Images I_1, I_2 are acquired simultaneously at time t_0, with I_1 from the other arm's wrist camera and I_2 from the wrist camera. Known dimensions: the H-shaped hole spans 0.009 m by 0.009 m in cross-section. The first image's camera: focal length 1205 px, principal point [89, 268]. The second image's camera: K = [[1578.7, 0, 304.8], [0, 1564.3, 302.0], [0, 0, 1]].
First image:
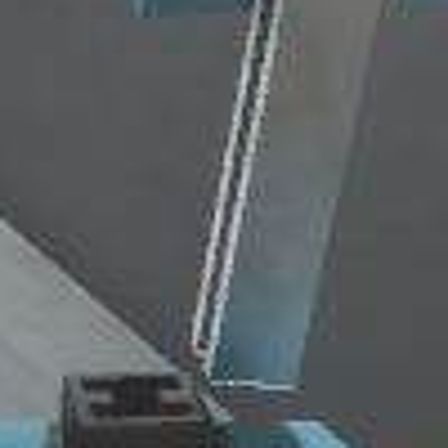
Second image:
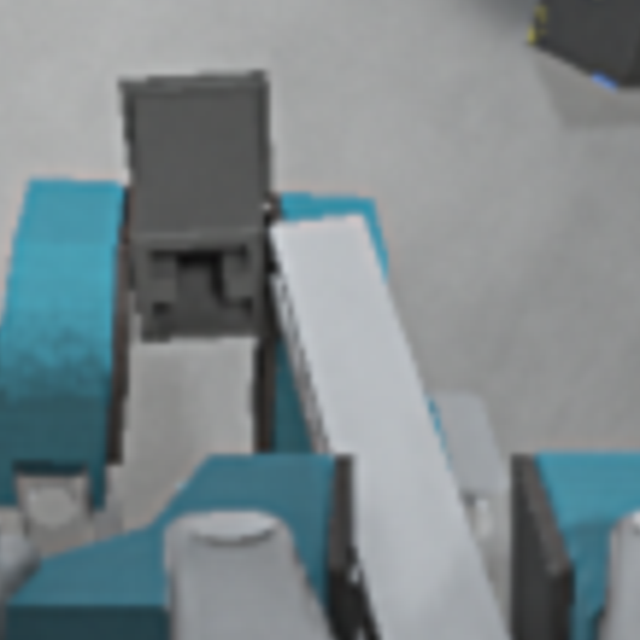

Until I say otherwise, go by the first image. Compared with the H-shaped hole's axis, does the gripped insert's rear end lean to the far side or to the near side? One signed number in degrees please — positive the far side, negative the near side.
-3

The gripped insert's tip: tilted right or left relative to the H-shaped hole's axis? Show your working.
Tip at [240, 368]
30 mm back along its center line: [306, 51]
If it were straight, that would be at [260, 44]
The difference has a component of 44.6 px right
At about 11.81 px/mm, that's 44.6 / 11.81 = 3.8 mm
Its rear end leans asin(3.8 / 30) = 7° that way, so its tip points left
Answer: Left

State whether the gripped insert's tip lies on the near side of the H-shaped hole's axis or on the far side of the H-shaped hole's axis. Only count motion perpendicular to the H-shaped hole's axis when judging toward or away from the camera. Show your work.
The first image: tip at [240, 368], H-shaped hole at [136, 396]
The second image: tip at [316, 252], H-shaped hole at [200, 289]
Let g be the gap along the axis, d the offset away from the first image's camera, and s the offset to the right in the first image
s ≈ 9.4 mm
In the first image it looks 3.0 mm out along the axis: 0.92 g + 0.39 d - 0.02 s = 3.0
In the second image it looks -3.1 mm out along the axis: 0.57 g - 0.81 d + 0.14 s = -3.1
Solving: g = 0.9 mm, d = 6.1 mm
Answer: Far side

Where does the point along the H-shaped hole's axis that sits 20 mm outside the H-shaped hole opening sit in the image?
[143, 178]

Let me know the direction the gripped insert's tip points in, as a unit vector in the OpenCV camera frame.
[-0.14, 0.92, 0.35]

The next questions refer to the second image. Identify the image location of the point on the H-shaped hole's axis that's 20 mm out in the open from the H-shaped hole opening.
[202, 431]

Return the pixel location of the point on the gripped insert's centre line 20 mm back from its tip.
[361, 404]

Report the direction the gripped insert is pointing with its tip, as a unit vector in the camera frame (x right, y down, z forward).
[-0.17, -0.63, 0.75]

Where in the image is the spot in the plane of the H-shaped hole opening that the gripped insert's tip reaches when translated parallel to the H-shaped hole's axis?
[315, 247]

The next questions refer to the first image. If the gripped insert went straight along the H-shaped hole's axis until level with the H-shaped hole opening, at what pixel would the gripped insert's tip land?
[240, 376]

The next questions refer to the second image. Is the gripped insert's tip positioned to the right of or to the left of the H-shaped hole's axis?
Right

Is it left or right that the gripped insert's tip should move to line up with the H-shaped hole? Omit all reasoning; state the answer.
Left
